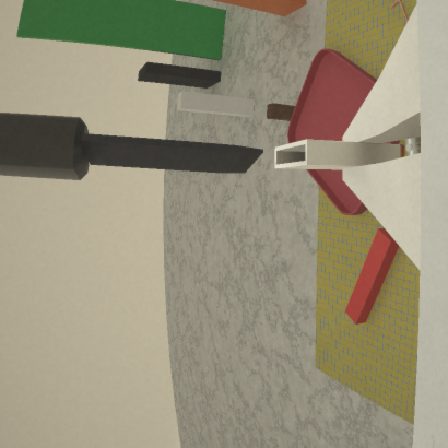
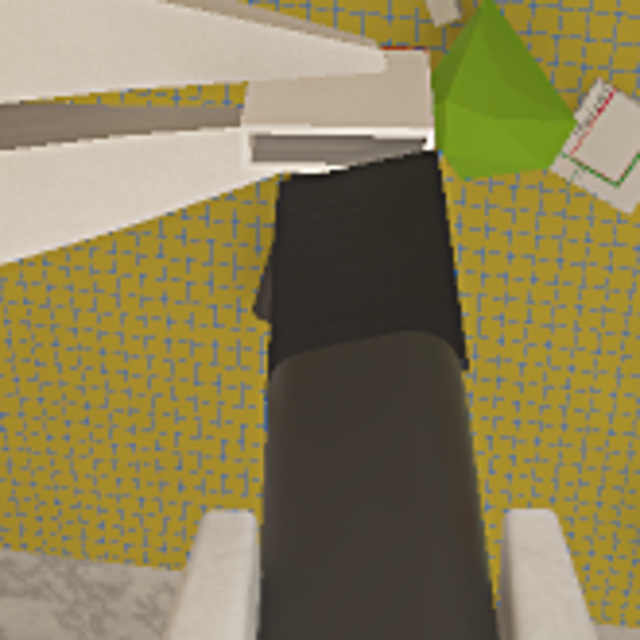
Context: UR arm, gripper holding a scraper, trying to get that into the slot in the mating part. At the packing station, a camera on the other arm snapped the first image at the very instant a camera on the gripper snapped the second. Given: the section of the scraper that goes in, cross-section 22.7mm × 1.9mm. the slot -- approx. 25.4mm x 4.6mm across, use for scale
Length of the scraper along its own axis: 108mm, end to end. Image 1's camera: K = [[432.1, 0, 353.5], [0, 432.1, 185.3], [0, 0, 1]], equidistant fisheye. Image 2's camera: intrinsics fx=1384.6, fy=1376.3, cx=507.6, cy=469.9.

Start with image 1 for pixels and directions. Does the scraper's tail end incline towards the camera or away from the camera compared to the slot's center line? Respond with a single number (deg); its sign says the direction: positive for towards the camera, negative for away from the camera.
-2
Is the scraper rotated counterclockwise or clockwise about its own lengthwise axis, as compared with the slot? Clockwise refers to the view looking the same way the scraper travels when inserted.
Counterclockwise
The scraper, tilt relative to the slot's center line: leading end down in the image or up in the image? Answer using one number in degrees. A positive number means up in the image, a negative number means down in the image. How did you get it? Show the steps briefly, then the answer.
Leading end at [253, 162]
50 mm back along its center line: [87, 150]
If it were straight, that would be at [86, 160]
The difference has a component of 9.6 px up in the image
At about 3.58 px/mm, that's 9.6 / 3.58 = 2.7 mm
Its tail end leans asin(2.7 / 50) = 3° that way, so its leading end points down in the image
Answer: -3
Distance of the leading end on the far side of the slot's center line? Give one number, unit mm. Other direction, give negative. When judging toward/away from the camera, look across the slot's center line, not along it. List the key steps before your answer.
Image 1: leading end at [253, 162], slot at [289, 155]
Image 2: leading end at [358, 167], slot at [337, 150]
Let g be the gap along the axis, d the offset away from image 1's camera, and s the offset downward in image 1
s ≈ 2.4 mm
In image 1 it looks 11.0 mm out along the axis: 0.94 g + 0.35 d = 11.0
In image 2 it looks 2.9 mm across the axis (right is positive): 1.0 d - 0.01 s = 2.9
Solving: g = 10.6 mm, d = 2.9 mm
Answer: 2.9
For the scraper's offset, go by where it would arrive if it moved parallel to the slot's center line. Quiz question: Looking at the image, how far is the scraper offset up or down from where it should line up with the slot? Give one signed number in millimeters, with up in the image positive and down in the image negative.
-2.4 mm
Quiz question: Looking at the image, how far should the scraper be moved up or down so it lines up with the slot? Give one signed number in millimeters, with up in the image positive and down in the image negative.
+2.4 mm
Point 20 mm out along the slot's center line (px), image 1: [225, 153]
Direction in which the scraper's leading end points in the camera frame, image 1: [0.89, 0.06, 0.46]
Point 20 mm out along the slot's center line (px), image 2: [334, 212]
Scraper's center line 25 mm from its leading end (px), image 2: [362, 263]
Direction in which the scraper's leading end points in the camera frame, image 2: [-0.10, -0.65, 0.76]
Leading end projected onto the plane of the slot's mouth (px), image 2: [359, 136]
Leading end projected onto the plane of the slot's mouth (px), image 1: [285, 162]
